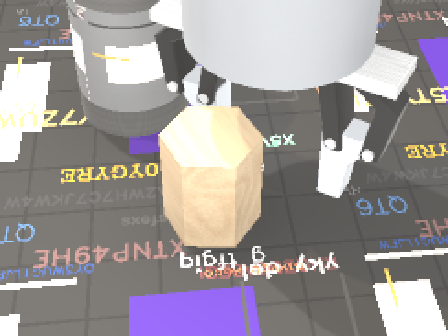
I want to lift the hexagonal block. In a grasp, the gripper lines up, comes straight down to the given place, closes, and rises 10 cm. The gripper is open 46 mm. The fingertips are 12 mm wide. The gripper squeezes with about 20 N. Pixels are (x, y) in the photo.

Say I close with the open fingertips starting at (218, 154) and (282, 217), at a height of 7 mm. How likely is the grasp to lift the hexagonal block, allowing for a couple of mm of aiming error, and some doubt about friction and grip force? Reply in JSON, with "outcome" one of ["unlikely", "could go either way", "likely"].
{"outcome": "could go either way"}
